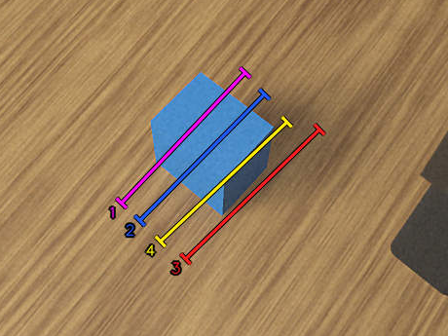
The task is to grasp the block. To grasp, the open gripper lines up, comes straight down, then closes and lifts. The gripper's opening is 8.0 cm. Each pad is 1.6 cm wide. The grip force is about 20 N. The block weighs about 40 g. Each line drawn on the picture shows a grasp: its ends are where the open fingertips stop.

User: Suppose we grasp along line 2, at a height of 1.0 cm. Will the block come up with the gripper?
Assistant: Yes.
